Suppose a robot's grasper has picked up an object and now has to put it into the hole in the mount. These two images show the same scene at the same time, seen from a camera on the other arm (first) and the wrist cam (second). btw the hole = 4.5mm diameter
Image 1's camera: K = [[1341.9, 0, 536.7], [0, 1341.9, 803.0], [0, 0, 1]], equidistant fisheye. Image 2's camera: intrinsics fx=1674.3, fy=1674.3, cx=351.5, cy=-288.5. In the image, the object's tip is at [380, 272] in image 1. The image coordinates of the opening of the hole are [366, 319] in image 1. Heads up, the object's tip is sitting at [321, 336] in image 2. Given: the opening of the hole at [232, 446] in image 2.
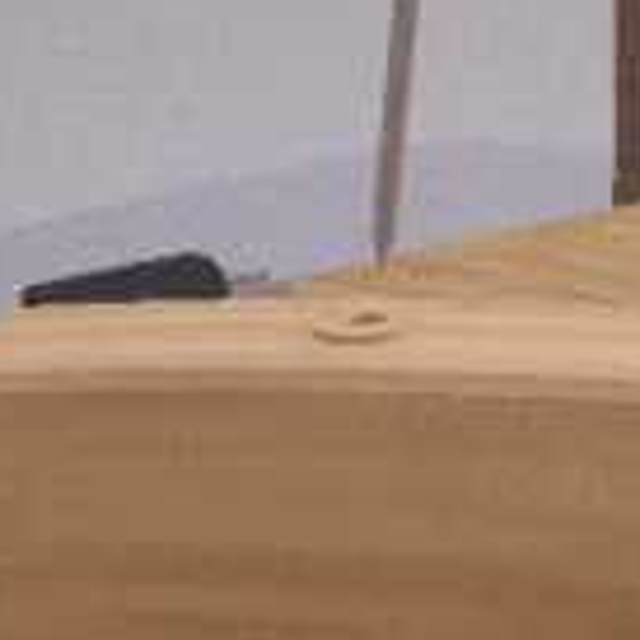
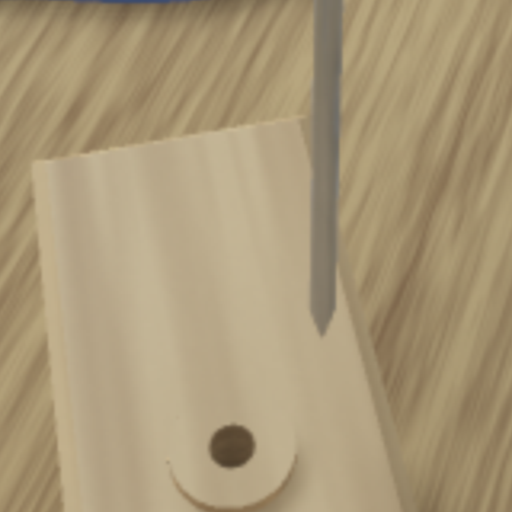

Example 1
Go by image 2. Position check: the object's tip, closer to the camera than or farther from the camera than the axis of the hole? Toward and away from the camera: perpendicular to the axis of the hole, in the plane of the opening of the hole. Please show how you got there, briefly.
Image 2: leading end at [321, 336], hole at [232, 446]
Image 1: leading end at [380, 272], hole at [366, 319]
Let g be the gap along the axis, d the offset away from image 2's camera, and s the offset to the right in image 2
s ≈ 8.9 mm
In image 2 it looks 8.9 mm out along the axis: 0.51 g + 0.86 d - 0.04 s = 8.9
In image 1 it looks 4.6 mm out along the axis: 0.97 g - 0.11 d - 0.22 s = 4.6
Solving: g = 7.5 mm, d = 6.3 mm
=> farther
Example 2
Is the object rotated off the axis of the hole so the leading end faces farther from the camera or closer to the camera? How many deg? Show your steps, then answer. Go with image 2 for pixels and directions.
If it were straight, the object would be seen about 34° from end-on
It's seen about 42° from end-on
Its tail end leans 42 - 34 = 8° farther from the camera, so its leading end points closer to the camera
=> closer, 8°
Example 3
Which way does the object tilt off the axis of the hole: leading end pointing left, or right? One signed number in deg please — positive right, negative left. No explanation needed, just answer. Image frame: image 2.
-1
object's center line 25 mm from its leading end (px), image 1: [403, 28]
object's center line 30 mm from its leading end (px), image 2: [326, 91]
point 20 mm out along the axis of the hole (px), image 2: [224, 320]
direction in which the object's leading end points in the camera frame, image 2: [-0.02, 0.89, 0.46]
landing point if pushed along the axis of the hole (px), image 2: [321, 381]
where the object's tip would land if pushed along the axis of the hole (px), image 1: [384, 343]
